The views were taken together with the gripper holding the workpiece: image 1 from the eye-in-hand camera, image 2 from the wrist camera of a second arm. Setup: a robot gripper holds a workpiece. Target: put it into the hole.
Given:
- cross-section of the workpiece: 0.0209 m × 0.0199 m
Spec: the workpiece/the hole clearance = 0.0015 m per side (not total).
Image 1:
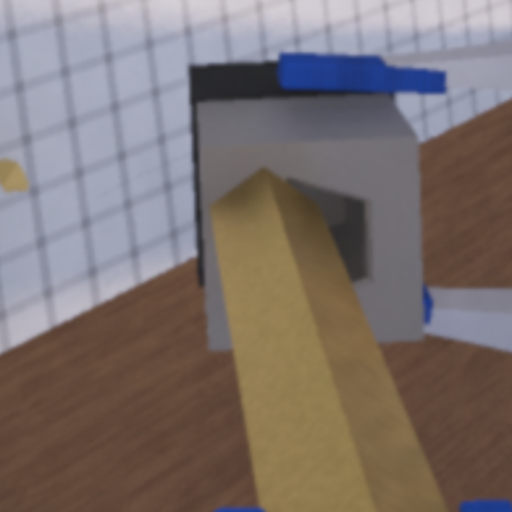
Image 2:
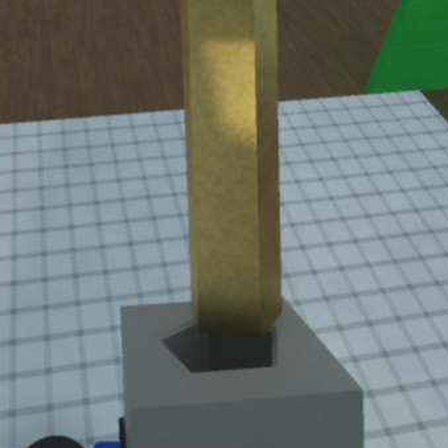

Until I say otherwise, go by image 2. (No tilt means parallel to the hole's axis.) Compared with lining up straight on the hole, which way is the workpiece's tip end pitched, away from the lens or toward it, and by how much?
Away from the lens, 2.0°
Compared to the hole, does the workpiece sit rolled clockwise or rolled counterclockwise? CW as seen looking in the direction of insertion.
Clockwise
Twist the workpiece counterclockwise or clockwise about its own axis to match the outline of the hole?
Counterclockwise
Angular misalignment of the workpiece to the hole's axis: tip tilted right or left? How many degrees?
Right, 0.1°
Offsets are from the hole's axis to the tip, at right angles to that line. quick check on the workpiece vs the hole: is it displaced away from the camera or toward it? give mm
away from the camera, 10.3 mm
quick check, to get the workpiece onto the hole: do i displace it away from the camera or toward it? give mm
toward the camera, 10.3 mm
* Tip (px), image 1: (263, 222)
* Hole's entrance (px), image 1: (313, 244)
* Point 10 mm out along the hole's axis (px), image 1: (320, 267)
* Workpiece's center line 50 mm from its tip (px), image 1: (304, 364)
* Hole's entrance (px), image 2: (220, 340)
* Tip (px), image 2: (234, 316)
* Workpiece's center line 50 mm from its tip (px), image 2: (227, 96)
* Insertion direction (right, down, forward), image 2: [0.04, 1.00, 0.07]
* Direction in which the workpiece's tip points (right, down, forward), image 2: [0.04, 0.99, 0.10]
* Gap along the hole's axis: 0.8 mm
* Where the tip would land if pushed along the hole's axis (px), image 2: (234, 319)
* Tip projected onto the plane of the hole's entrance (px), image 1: (263, 220)
